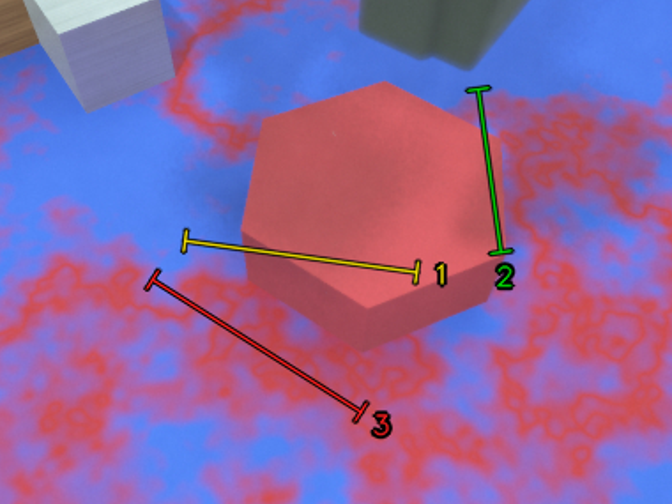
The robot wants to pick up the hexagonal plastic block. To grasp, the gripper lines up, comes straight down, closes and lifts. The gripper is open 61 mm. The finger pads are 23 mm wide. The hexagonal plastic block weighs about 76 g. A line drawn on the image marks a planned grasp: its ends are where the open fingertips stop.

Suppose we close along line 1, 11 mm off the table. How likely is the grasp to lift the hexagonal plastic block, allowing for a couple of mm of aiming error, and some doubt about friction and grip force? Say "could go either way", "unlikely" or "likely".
unlikely
